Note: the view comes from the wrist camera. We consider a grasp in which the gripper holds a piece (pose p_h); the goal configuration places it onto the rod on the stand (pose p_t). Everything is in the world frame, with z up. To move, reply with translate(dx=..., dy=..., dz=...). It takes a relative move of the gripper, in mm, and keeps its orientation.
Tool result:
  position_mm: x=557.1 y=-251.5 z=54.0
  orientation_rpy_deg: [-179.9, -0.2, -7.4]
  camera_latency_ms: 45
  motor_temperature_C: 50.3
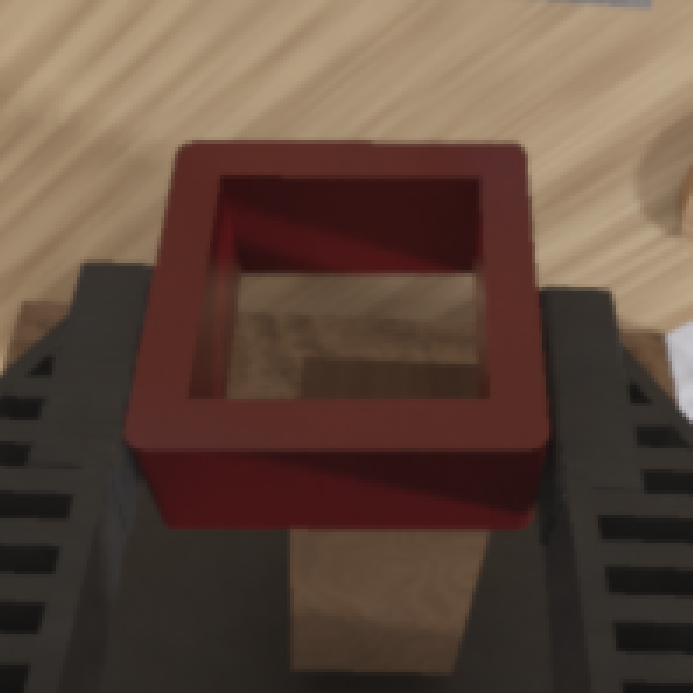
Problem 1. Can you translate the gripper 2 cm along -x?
translate(dx=-20.0, dy=0.0, dz=0.0)
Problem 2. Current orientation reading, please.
[-179.9, -0.2, -7.4]
